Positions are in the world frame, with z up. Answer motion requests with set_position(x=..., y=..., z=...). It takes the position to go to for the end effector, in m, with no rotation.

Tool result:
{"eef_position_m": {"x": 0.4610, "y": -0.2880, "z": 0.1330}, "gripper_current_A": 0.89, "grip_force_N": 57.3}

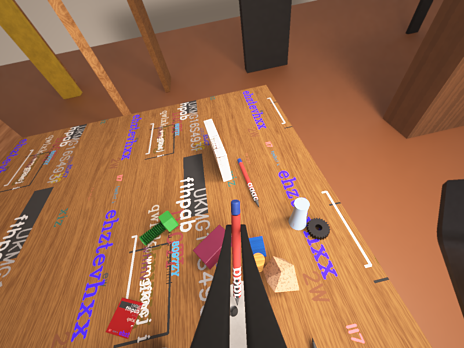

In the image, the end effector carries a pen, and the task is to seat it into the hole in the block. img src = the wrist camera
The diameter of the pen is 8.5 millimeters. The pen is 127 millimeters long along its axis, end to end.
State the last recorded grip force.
57.3 N
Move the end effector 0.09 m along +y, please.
set_position(x=0.4610, y=-0.1980, z=0.1330)
